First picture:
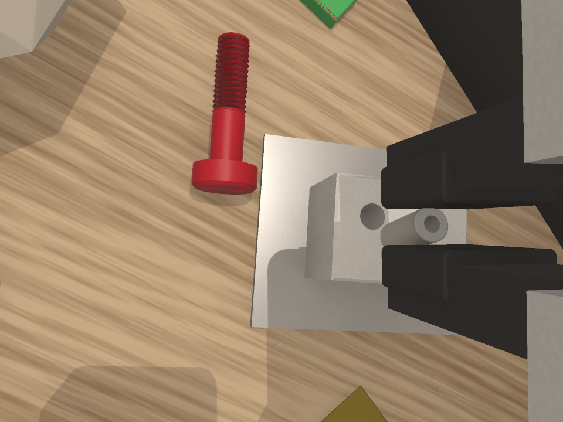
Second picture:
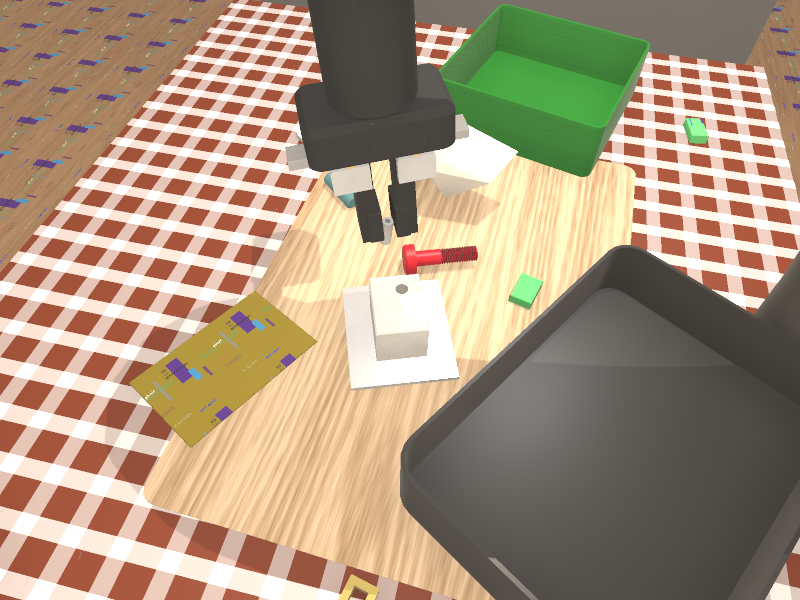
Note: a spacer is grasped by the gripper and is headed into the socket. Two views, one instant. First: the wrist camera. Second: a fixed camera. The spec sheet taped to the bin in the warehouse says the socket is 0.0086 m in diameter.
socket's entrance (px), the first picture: x=372, y=216
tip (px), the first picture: x=394, y=237
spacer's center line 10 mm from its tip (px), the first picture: x=415, y=230
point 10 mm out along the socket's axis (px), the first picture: x=386, y=213
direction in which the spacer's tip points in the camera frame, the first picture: [-0.22, 0.22, 0.95]
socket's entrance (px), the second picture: x=401, y=288
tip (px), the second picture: x=385, y=240
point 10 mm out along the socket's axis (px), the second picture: x=402, y=279
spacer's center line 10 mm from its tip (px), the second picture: x=386, y=229
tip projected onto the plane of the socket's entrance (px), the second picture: x=385, y=278
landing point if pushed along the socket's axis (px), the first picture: x=341, y=244
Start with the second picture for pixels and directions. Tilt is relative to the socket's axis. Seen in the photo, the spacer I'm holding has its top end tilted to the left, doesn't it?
No
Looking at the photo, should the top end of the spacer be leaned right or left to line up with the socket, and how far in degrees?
Left, 6°
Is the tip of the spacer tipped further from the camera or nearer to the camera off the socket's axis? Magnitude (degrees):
nearer, 2°
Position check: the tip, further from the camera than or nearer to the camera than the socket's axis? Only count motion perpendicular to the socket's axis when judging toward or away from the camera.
further
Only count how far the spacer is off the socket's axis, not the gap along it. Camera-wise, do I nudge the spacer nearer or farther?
nearer
